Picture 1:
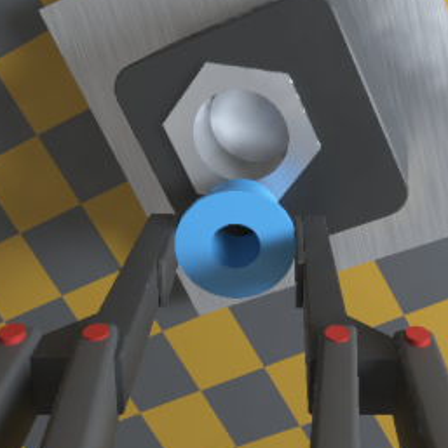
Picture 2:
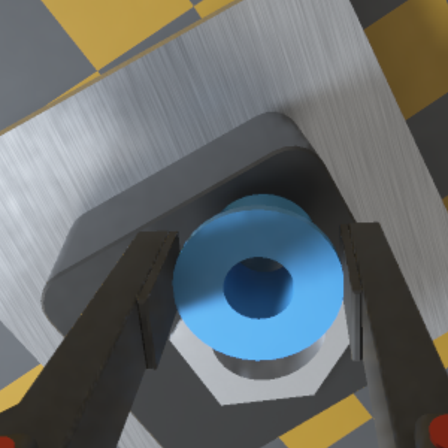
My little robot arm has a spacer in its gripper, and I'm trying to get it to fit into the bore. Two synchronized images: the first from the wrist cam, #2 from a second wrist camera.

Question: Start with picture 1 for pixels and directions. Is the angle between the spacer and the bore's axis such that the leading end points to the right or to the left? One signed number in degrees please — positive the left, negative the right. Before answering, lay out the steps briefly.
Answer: Leading end at [240, 216]
10 mm back along its center line: [237, 232]
If it were straight, that would be at [230, 232]
The difference has a component of 6.5 px to the right
At about 3.7 px/mm, that's 6.5 / 3.7 = 1.8 mm
Its back end leans asin(1.8 / 10) = 10° that way, so its leading end points to the left
=> 10
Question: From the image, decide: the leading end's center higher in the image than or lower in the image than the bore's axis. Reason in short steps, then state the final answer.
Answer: Leading end at [240, 216], bore at [240, 136]
Gap along the axis ≈ 2.1 mm
Pushed straight in, it lands at [241, 212]
Its miss has a component of 76.6 px toward the bottom of the picture
Scale that way ≈ 3.37 px/mm
Offset = 76.6 / 3.37 = 22.7 mm
=> lower
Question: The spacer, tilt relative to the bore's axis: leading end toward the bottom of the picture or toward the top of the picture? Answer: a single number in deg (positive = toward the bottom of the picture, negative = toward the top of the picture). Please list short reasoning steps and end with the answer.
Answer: Leading end at [240, 216]
10 mm back along its center line: [237, 232]
If it were straight, that would be at [230, 232]
The difference has a component of 0.6 px toward the bottom of the picture
At about 3.42 px/mm, that's 0.6 / 3.42 = 0.2 mm
Its back end leans asin(0.2 / 10) = 1° that way, so its leading end points toward the top of the picture
=> -1
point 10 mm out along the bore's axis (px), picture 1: [231, 148]
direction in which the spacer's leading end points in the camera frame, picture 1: [-0.04, -0.32, 0.95]
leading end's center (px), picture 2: [263, 245]
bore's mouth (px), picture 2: [270, 331]
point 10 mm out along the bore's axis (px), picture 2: [276, 359]
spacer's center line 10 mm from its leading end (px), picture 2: [261, 268]
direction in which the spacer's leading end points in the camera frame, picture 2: [-0.03, -0.32, 0.95]
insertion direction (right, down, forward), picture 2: [-0.21, -0.32, 0.92]
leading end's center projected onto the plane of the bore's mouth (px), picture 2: [262, 240]
